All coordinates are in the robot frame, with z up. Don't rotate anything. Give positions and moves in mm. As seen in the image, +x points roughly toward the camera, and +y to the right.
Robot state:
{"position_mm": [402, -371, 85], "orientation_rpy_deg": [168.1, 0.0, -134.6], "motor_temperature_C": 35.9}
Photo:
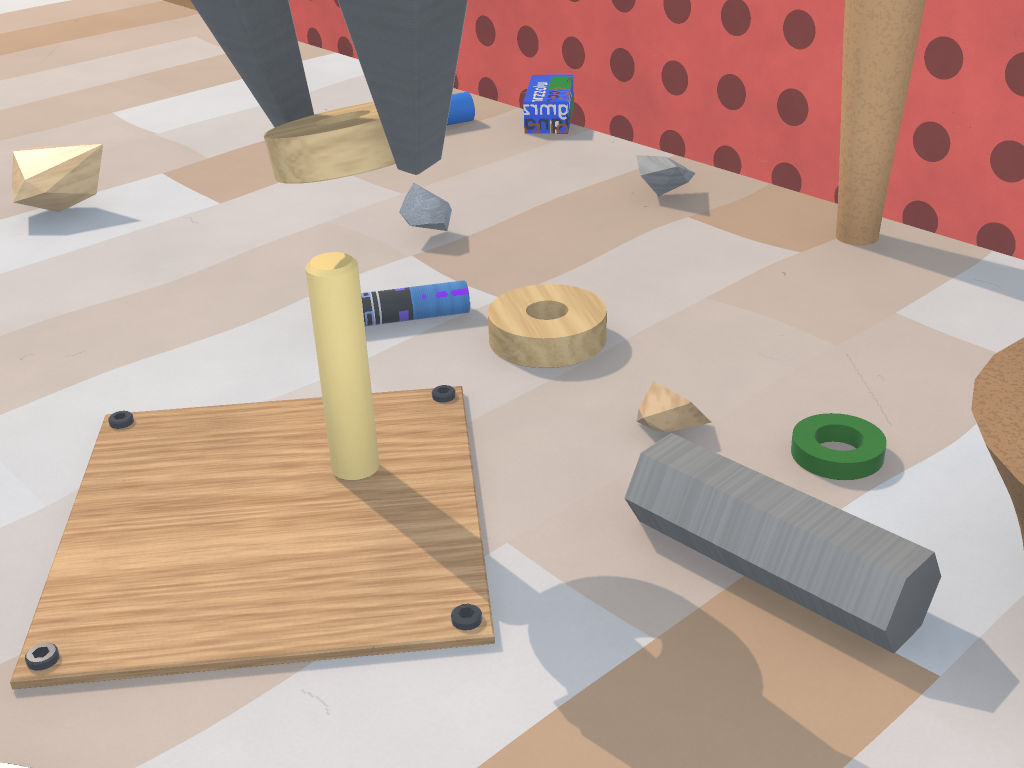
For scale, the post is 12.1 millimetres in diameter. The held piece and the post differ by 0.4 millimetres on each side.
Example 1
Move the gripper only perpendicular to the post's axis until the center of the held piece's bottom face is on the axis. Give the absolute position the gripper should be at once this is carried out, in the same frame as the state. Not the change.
[409, -378, 85]

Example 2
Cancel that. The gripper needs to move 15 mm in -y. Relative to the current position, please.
[0, -15, 0]
